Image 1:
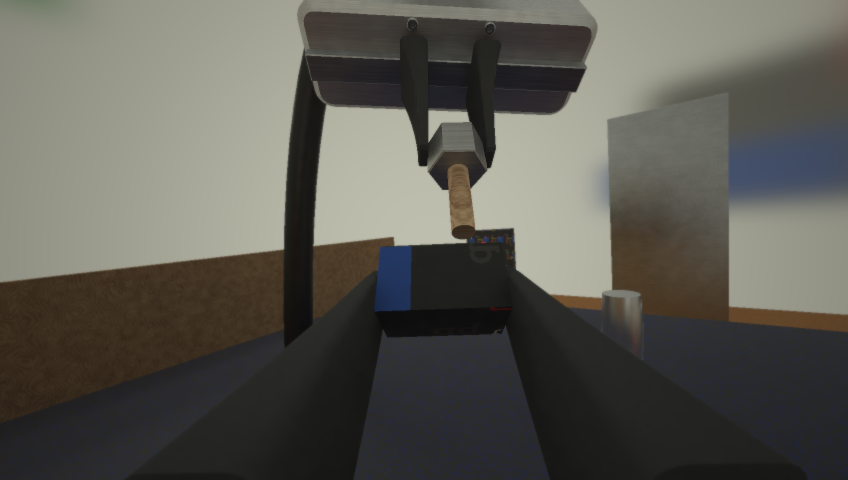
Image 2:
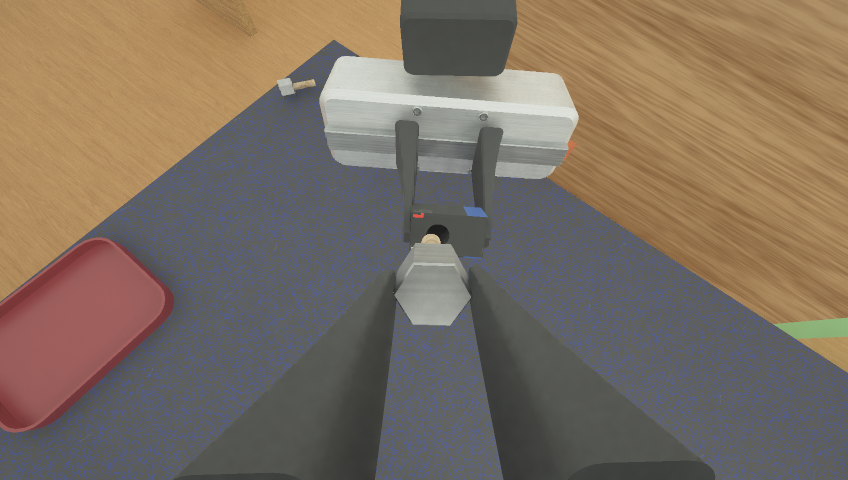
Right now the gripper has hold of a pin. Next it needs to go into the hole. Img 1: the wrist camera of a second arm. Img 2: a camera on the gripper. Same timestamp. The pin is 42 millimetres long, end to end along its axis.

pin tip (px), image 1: (463, 232)
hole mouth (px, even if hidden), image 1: (455, 259)
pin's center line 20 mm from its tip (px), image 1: (459, 184)
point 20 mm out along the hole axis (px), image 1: (452, 206)
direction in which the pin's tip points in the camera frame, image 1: [0.02, 0.82, -0.57]
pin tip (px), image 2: (431, 242)
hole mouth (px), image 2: (437, 235)
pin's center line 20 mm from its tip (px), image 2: (431, 263)
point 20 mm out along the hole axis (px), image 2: (439, 252)
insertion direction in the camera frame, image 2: [-0.01, -0.34, 0.94]
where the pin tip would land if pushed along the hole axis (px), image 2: (430, 235)
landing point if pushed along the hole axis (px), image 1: (466, 259)

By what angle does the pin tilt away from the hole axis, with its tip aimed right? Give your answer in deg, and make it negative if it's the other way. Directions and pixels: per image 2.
0

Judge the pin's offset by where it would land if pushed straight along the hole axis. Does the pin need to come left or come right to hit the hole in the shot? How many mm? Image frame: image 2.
Right, 3 mm

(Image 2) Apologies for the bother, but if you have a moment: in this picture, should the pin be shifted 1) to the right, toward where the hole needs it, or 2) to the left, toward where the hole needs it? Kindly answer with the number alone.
1

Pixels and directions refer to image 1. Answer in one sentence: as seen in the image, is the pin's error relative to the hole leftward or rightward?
Its error is rightward.

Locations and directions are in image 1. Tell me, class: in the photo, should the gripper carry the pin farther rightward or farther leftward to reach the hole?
It should carry it farther leftward.
